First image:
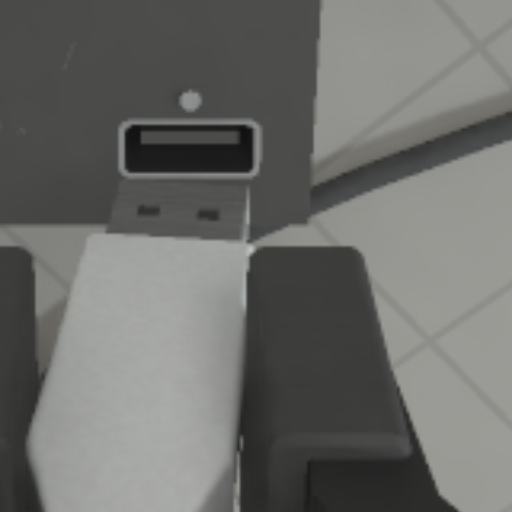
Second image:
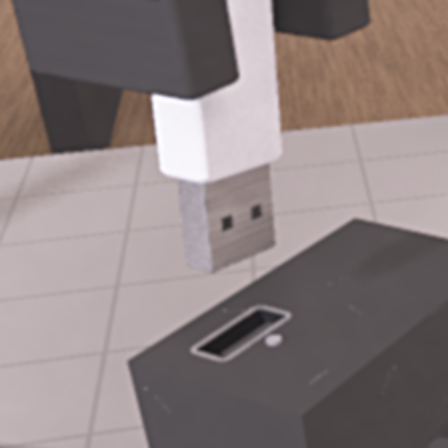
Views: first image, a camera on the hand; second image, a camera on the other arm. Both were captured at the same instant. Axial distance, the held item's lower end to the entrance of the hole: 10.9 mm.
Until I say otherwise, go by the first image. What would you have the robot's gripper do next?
Tilt the held item's rear end 7 deg right, pivoting on its tip. Move the held item 0.8 mm right. Then slide it straight in.
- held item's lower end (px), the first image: x=184, y=203
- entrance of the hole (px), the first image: x=189, y=149
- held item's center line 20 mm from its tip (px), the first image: x=160, y=325
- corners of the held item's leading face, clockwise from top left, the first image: x=119, y=178, x=250, y=185, x=248, y=228, x=120, y=220
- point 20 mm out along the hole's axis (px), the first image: x=196, y=254
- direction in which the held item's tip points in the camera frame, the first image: [0.12, -0.45, 0.89]
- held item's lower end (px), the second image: x=232, y=256
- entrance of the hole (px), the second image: x=242, y=332
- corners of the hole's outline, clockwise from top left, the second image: x=193, y=350, x=258, y=307, x=288, y=315, x=224, y=359
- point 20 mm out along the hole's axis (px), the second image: x=215, y=193
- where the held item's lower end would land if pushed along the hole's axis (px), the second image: x=246, y=329
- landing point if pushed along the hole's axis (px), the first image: x=181, y=149
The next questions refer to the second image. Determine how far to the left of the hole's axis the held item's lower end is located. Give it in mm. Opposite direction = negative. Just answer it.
-0.6
